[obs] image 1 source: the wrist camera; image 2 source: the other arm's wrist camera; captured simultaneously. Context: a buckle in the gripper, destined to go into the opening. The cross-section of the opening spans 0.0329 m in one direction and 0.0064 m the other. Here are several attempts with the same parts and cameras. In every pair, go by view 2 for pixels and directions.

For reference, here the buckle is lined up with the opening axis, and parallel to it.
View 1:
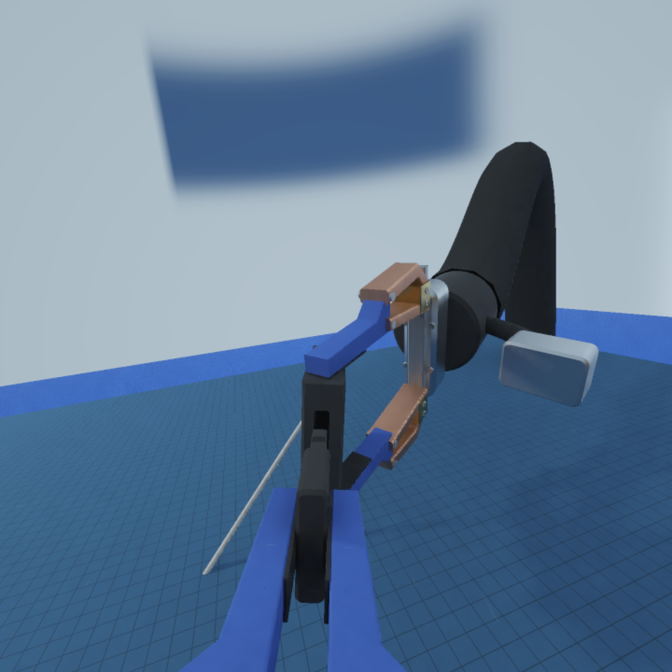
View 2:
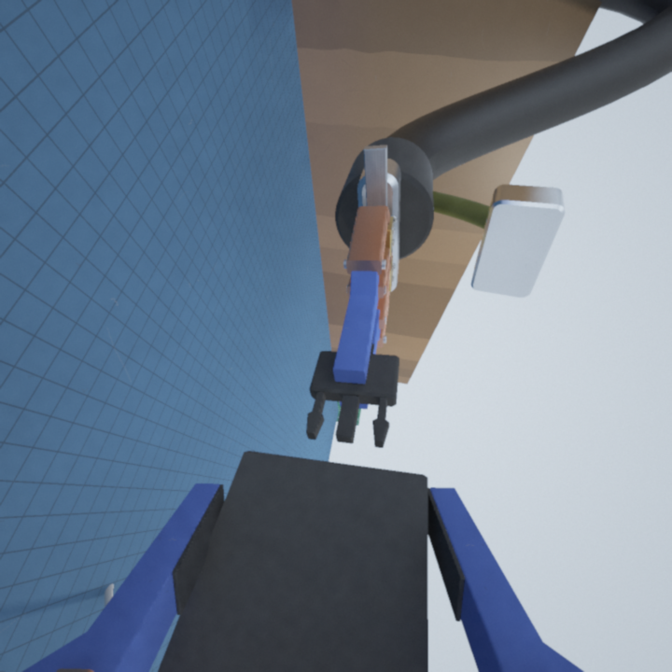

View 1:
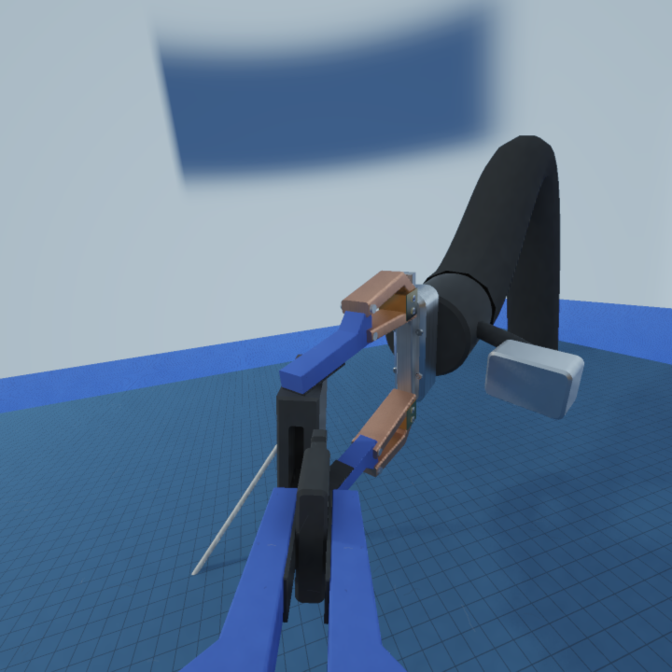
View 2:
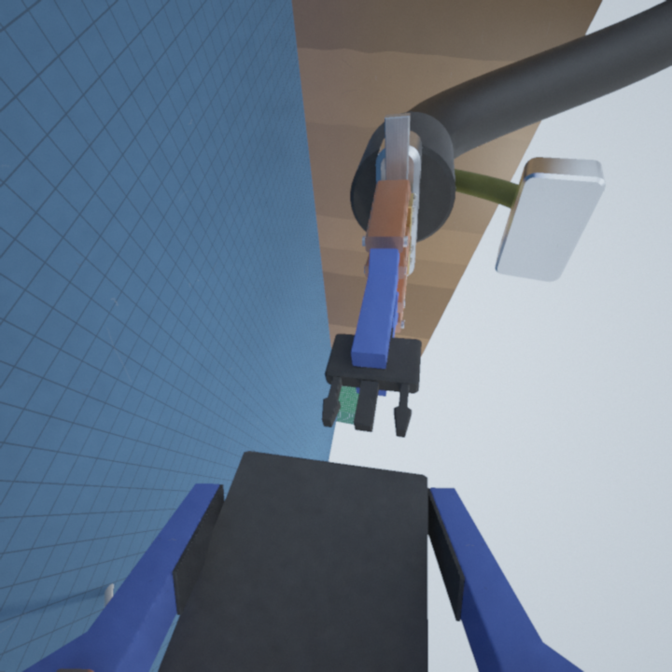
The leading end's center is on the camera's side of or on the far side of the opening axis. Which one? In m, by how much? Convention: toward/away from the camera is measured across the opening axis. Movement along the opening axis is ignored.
Camera's side, 0.0118 m
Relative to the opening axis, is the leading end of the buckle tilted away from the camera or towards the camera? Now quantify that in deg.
Away, 2°
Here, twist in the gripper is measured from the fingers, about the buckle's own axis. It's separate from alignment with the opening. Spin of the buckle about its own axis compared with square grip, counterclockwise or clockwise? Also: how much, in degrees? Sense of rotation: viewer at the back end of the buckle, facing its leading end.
0°
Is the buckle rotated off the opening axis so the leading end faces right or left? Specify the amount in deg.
Left, 1°
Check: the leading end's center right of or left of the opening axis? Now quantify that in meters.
Right, 0.0058 m
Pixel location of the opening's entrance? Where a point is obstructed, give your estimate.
(338, 472)
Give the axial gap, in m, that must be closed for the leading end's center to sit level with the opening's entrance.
0.0119 m

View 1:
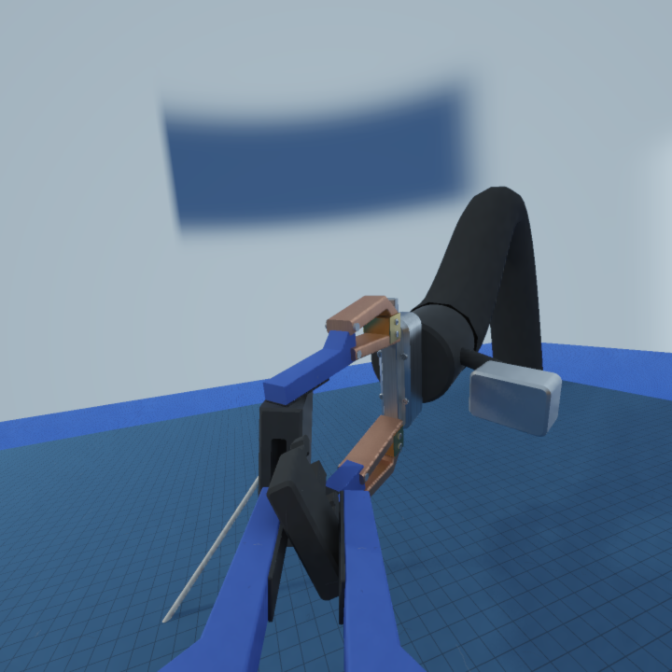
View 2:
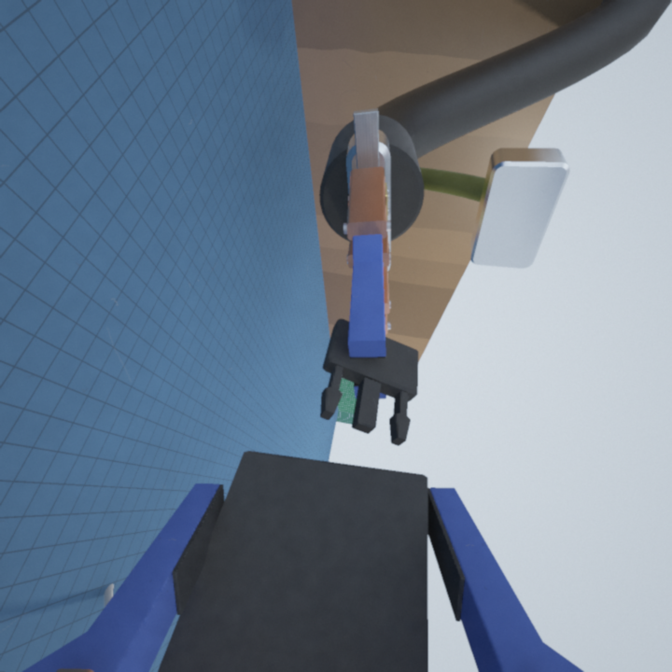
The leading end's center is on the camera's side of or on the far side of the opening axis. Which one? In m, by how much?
Camera's side, 0.0174 m
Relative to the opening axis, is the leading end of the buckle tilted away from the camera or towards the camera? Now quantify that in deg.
0°
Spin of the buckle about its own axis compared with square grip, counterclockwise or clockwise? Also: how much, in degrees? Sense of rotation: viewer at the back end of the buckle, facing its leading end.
Counterclockwise, 28°
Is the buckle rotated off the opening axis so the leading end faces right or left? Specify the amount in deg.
0°
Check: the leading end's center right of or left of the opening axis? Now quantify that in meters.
Right, 0.0058 m
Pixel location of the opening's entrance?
(338, 472)
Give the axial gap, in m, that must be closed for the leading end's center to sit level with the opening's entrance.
0.0087 m

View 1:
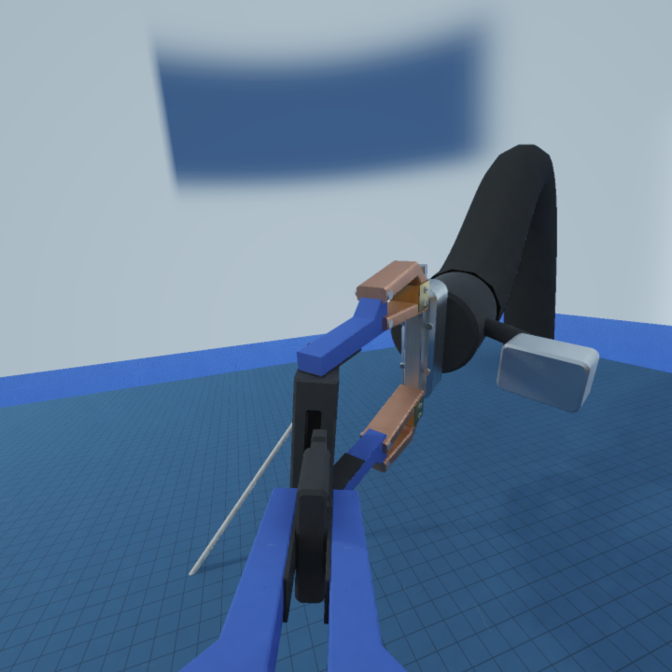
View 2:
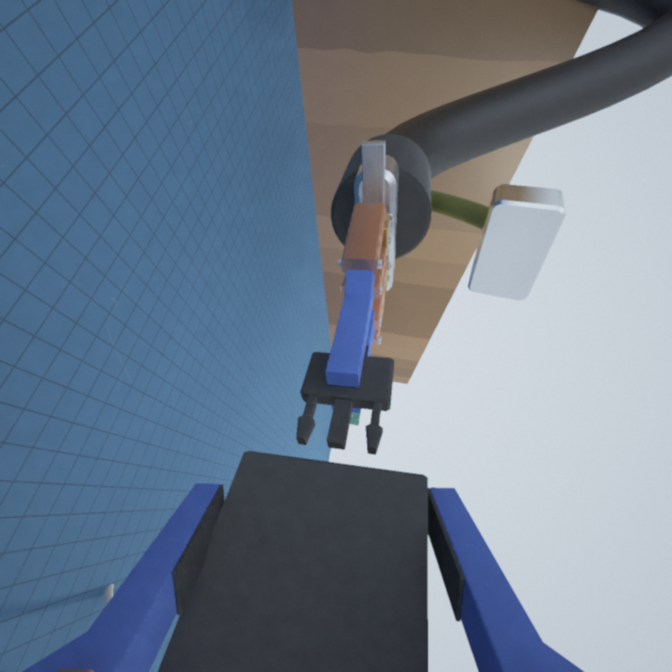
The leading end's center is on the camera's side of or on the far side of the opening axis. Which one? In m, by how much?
Camera's side, 0.0032 m
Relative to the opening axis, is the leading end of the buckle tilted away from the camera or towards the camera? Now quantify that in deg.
0°
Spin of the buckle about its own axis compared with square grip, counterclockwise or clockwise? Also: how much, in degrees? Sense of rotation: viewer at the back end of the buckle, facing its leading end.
0°
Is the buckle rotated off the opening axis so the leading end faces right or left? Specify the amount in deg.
0°
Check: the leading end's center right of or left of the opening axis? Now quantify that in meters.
Left, 0.0026 m
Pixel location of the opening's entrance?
(338, 472)
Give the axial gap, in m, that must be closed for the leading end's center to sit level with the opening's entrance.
0.0078 m

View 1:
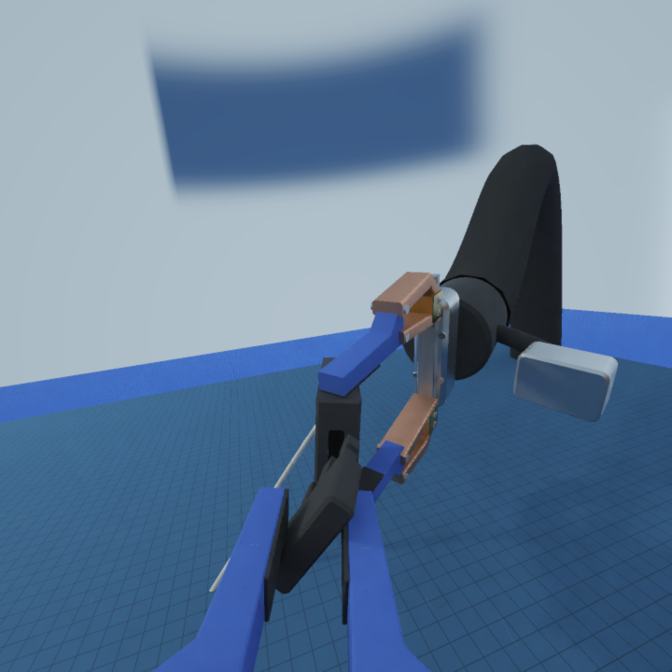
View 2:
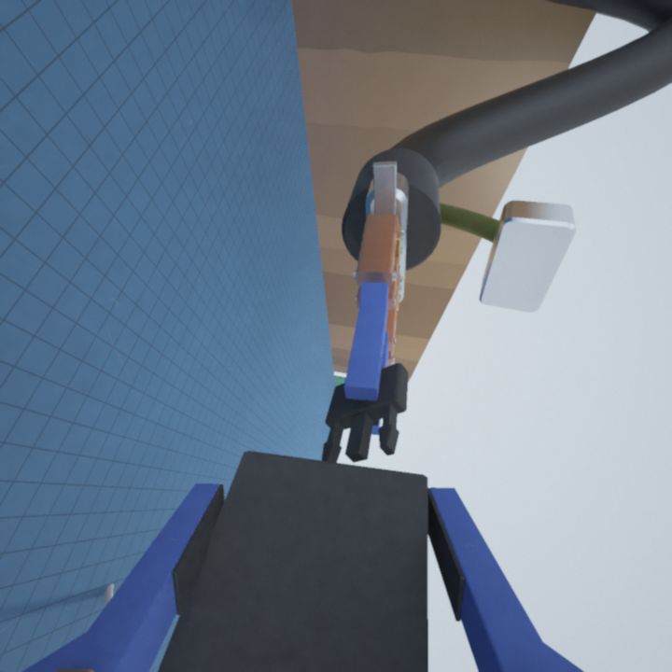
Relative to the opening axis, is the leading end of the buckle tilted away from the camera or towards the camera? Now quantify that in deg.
Towards, 10°
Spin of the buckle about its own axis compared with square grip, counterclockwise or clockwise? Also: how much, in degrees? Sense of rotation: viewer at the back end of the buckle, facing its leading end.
Clockwise, 31°
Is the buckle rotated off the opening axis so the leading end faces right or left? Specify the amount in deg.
Left, 2°
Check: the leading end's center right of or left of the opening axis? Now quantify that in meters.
Right, 0.0052 m
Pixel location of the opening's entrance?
(338, 472)
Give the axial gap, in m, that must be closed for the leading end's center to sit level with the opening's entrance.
0.0063 m
